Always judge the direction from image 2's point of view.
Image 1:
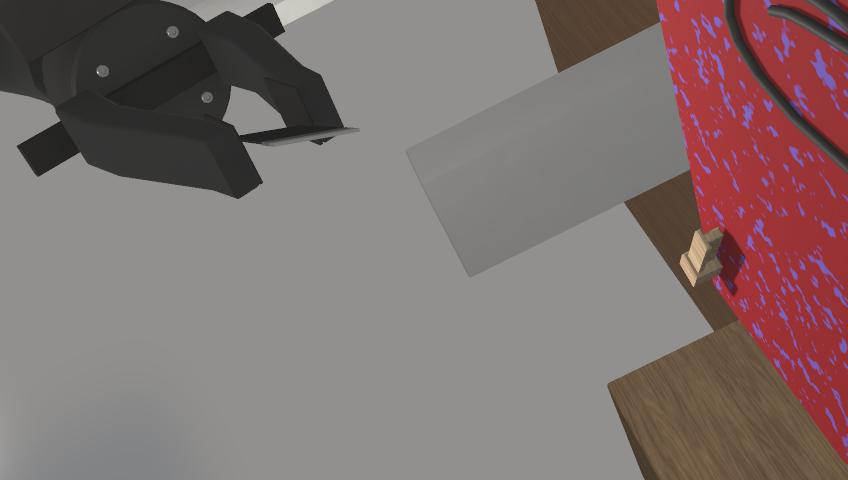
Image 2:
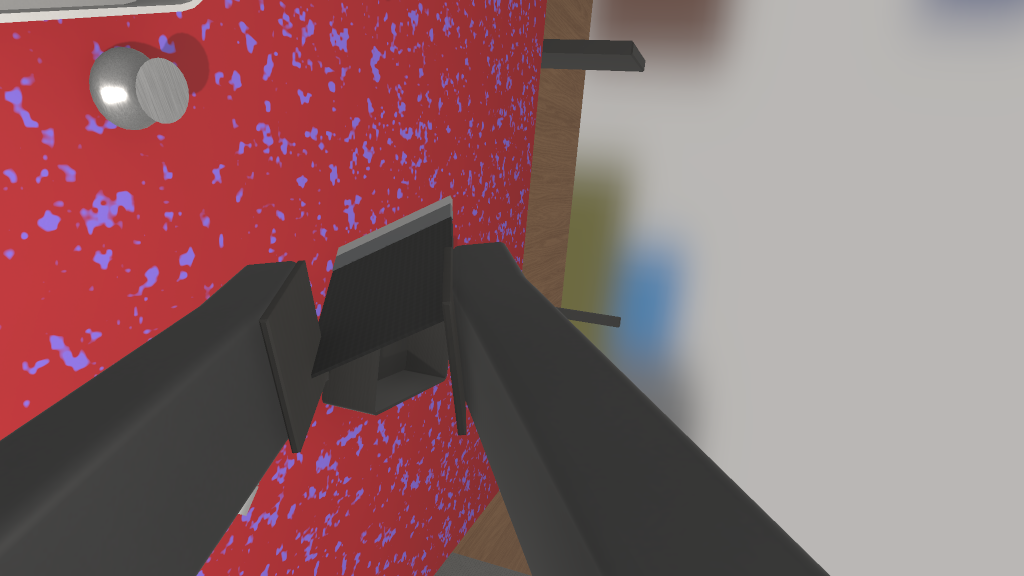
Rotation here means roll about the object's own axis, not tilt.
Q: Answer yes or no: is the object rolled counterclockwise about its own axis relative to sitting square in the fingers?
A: yes
